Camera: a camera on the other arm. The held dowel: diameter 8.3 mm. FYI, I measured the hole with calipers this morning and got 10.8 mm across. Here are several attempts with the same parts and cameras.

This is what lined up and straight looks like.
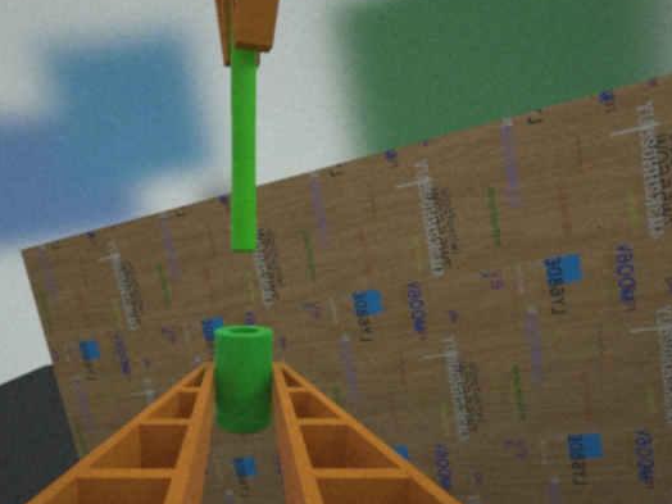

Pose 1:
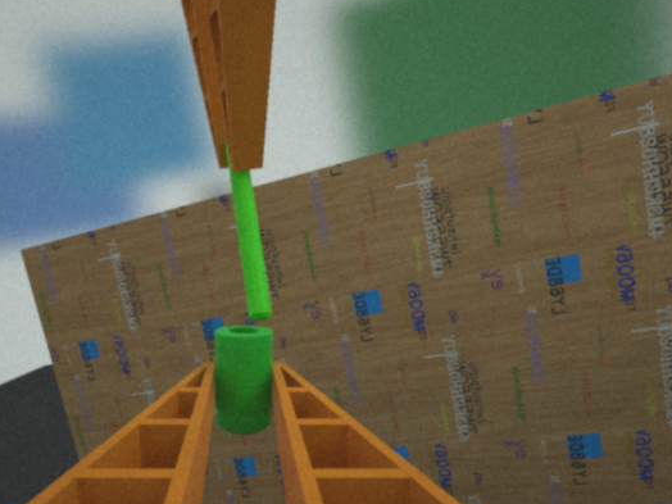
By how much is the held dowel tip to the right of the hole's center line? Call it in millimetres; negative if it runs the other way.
6.1
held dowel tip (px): (261, 319)

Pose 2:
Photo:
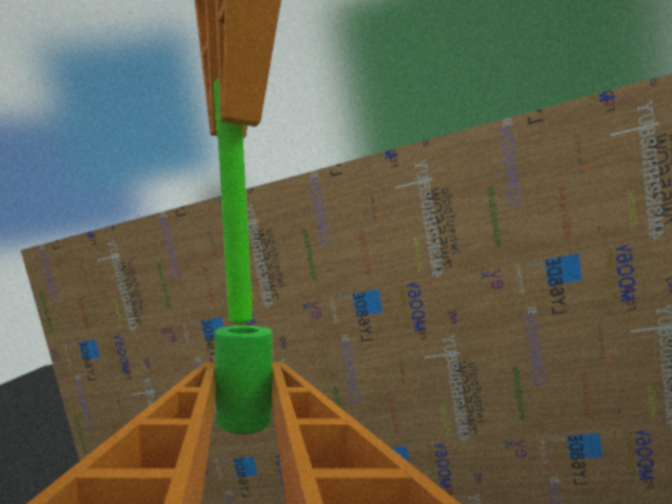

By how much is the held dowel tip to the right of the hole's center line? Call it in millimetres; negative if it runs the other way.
-1.1
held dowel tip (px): (240, 321)

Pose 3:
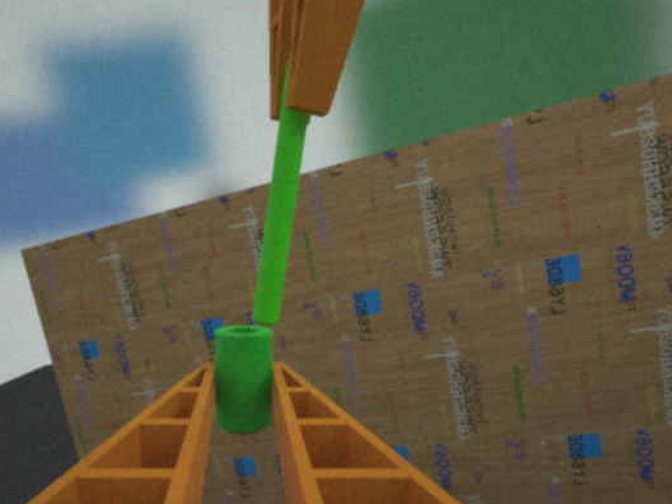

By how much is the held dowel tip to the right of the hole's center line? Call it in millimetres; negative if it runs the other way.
7.1
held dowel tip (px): (264, 323)
